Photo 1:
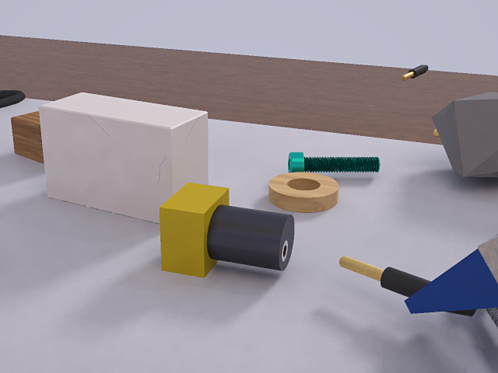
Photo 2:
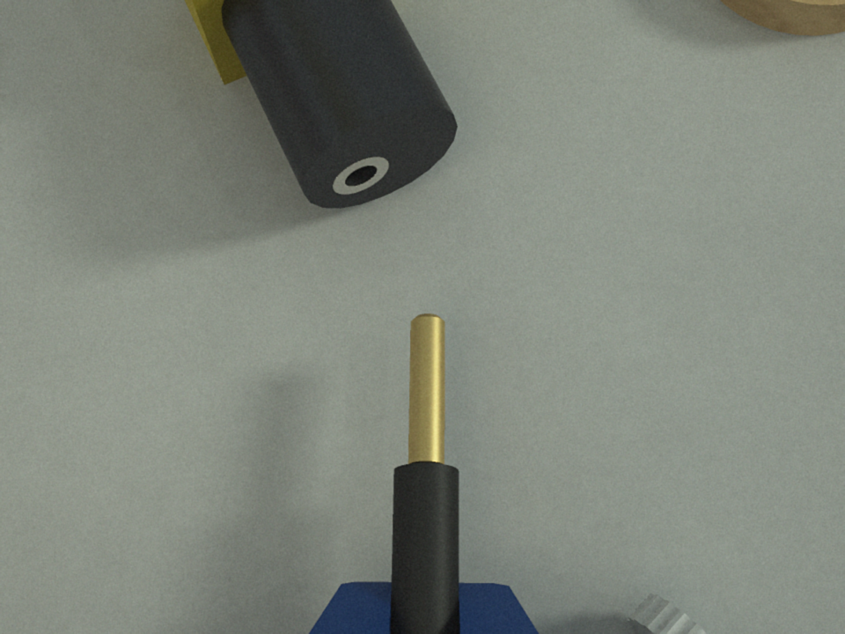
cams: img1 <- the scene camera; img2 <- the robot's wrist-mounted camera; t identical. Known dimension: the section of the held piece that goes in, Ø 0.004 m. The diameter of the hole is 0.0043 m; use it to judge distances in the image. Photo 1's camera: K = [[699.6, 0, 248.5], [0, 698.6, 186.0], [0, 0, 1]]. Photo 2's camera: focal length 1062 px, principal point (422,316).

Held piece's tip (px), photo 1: (341,260)
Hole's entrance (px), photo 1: (284,250)
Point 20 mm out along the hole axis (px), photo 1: (341,260)
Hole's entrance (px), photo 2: (360,175)
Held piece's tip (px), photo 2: (427,318)
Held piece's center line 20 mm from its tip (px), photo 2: (426,488)
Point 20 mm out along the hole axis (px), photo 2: (431,315)
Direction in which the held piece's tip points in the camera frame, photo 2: [0.01, -0.93, 0.37]
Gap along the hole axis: 20 mm
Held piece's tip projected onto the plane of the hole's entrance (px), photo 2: (357,177)
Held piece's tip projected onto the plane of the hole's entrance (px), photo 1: (284,251)
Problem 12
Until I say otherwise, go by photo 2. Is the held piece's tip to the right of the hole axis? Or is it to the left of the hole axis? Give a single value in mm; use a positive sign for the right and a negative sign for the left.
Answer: 0
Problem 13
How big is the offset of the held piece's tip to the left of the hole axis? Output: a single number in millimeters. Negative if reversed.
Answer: 0
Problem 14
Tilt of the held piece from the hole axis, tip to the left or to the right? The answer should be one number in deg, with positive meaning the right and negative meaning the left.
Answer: +25
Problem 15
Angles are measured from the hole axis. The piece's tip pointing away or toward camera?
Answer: away
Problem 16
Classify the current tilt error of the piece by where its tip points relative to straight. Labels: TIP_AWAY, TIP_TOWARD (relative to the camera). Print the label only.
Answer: TIP_AWAY
